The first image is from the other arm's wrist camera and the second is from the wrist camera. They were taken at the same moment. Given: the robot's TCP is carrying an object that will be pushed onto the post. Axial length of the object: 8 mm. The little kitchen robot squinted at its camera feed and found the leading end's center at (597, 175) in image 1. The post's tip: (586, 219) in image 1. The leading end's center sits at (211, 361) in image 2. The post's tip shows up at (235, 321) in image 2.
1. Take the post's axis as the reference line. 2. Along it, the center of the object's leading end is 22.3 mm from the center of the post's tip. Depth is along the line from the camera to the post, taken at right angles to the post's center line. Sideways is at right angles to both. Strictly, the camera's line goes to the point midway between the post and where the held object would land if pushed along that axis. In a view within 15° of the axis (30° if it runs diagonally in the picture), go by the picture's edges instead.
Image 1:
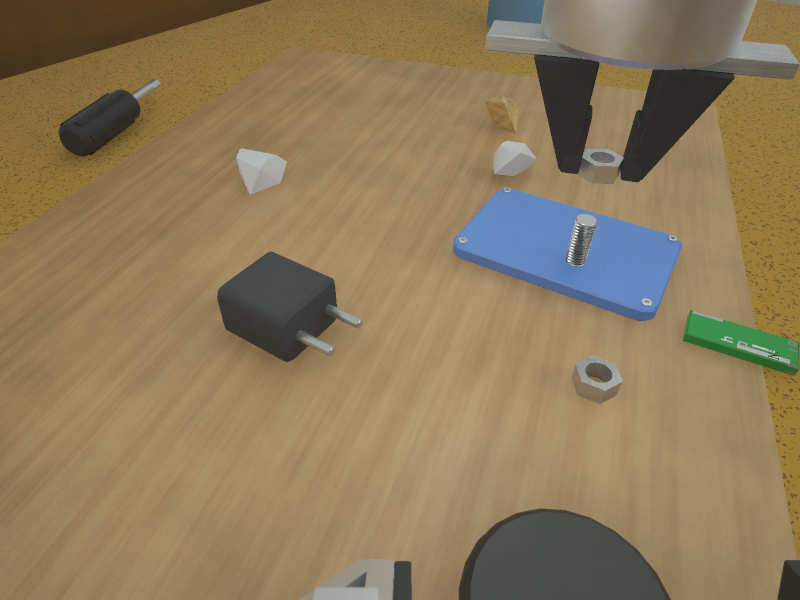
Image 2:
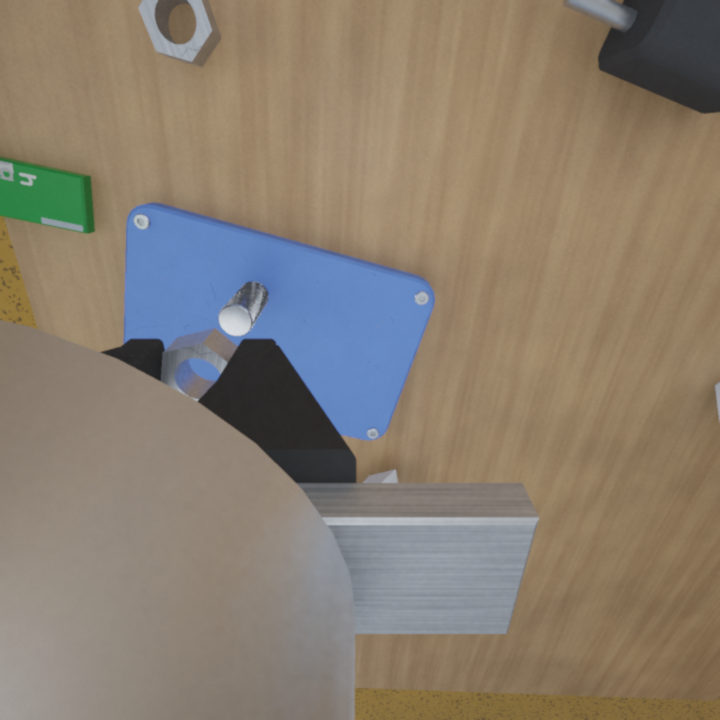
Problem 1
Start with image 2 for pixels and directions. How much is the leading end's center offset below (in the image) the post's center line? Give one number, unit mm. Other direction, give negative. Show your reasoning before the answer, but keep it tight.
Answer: Leading end at (211, 361), post at (235, 321)
Gap along the axis ≈ 22.3 mm
Pushed straight on, it lands at (236, 326)
Its miss has a component of 5.4 px down in the image
Scale that way ≈ 3.29 px/mm
Offset = 5.4 / 3.29 = 1.6 mm
=> +1.6
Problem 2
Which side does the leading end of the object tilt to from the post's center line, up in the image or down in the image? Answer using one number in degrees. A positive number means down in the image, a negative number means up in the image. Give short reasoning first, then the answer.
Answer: Leading end at (211, 361)
10 mm back along its center line: (196, 383)
If it were straight, that would be at (196, 382)
The difference has a component of 0.4 px down in the image
At about 4.08 px/mm, that's 0.4 / 4.08 = 0.1 mm
Its rear end leans asin(0.1 / 10) = 1° that way, so its leading end points up in the image
=> -1
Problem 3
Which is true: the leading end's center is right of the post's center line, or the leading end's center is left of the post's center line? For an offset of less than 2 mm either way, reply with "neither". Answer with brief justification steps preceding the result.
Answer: Leading end at (211, 361), post at (235, 321)
Gap along the axis ≈ 22.3 mm
Pushed straight on, it lands at (236, 326)
Its miss has a component of 0.1 px right
Scale that way ≈ 3.49 px/mm
Offset = 0.1 / 3.49 = 0.0 mm
=> neither
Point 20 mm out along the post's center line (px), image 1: (596, 181)
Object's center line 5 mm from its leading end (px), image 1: (600, 164)
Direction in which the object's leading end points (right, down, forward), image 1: [-0.01, 0.76, 0.65]
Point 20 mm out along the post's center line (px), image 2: (212, 351)
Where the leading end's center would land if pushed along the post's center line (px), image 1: (586, 217)
